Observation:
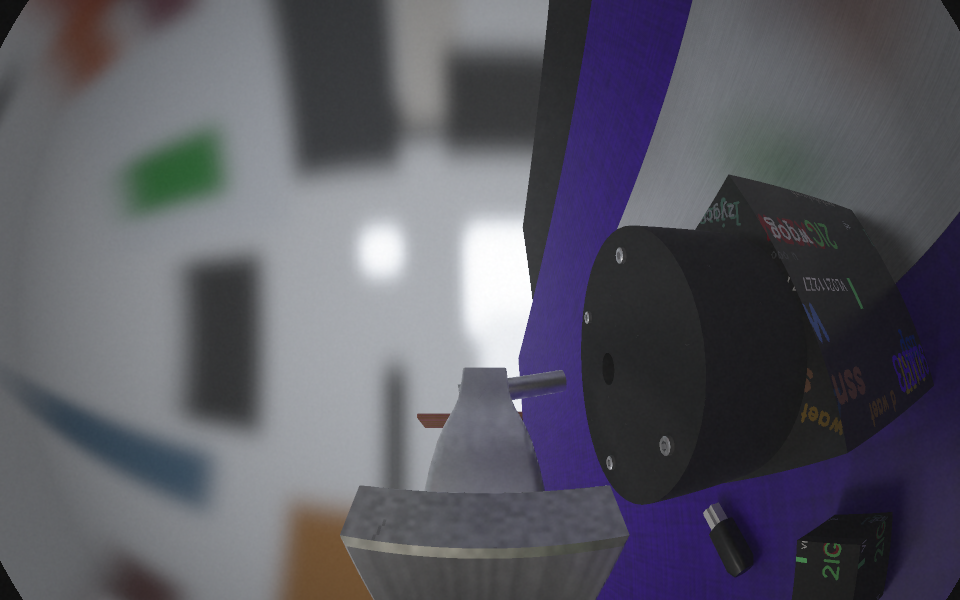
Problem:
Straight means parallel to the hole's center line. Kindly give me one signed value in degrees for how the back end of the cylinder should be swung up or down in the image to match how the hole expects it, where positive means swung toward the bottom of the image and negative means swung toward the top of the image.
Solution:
-6°

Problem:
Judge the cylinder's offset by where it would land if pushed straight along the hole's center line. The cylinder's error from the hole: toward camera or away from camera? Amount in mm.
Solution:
Away from camera, 47 mm.

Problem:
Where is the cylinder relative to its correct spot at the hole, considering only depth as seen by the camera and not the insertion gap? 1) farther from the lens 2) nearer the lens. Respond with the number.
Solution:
1

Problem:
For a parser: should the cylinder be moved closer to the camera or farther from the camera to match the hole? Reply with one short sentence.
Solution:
It should be moved closer to the camera.

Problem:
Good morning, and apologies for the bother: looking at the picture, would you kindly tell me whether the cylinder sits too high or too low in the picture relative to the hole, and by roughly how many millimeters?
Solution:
Too low, by 3 mm

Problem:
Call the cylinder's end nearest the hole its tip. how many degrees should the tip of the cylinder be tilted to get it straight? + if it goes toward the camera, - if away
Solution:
+5°

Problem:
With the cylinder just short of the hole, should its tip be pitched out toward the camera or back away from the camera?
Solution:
Out toward the camera

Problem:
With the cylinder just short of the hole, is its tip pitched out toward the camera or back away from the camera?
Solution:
Back away from the camera
